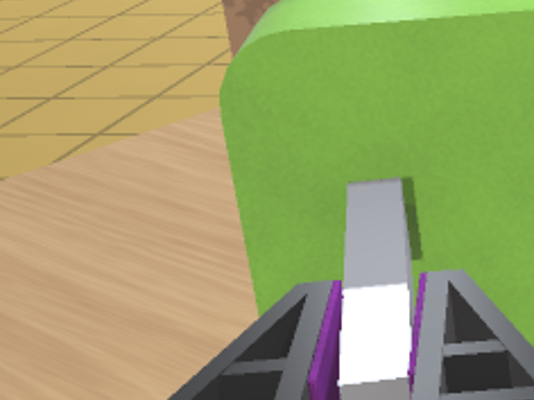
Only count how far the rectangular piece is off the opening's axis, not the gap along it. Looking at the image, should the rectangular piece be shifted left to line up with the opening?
No
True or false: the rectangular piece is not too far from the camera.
True
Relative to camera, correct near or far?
Far
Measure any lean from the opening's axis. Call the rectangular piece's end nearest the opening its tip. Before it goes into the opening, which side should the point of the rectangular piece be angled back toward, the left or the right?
It should be angled back toward the right.
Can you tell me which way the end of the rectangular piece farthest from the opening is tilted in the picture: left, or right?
Right
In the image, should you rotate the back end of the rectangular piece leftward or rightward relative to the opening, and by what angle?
Leftward, 4°
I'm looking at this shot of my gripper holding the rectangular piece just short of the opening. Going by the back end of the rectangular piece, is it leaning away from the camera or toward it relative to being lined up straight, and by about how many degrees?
Toward the camera, 2°
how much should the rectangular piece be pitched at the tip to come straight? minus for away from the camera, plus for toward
+2°
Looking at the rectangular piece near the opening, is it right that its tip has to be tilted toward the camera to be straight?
Yes
